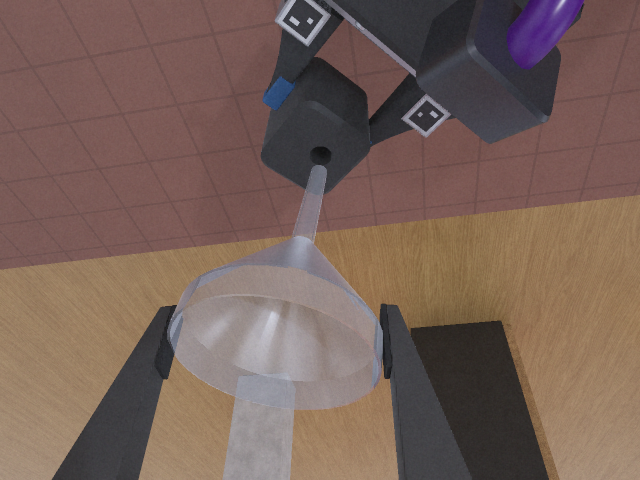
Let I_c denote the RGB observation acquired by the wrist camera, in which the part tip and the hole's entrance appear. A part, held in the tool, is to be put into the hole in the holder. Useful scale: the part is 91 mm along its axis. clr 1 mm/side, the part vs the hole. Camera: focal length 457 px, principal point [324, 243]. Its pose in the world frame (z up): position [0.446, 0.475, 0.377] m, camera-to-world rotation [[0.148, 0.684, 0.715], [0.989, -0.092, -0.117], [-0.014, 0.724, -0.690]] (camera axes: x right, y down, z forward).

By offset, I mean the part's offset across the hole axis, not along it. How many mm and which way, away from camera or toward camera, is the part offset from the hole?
4 mm toward the camera.
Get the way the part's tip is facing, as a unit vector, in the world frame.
[0.03, 0.12, -0.99]
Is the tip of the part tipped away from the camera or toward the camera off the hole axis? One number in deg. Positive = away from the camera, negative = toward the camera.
-1
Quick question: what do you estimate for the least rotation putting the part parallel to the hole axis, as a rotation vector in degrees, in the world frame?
[-6, 1, 0]
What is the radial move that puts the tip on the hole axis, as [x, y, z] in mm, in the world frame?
[4.4, -0.7, 0.1]
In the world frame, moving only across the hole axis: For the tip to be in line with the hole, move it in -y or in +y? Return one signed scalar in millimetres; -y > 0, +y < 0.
1
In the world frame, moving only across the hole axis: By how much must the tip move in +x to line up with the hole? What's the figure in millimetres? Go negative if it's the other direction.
4
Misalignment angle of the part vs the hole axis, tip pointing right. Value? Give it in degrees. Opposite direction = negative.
6
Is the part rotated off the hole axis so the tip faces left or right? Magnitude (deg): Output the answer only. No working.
right, 6°
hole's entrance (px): [320, 155]
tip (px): [319, 171]
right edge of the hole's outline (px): [332, 156]
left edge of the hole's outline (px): [309, 155]
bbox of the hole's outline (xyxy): [309, 146, 332, 165]
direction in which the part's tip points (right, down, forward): [0.14, -0.71, 0.69]
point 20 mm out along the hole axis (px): [319, 183]
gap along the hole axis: 18 mm
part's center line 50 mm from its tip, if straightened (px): [313, 258]
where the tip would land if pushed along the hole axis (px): [320, 147]
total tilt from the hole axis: 6°
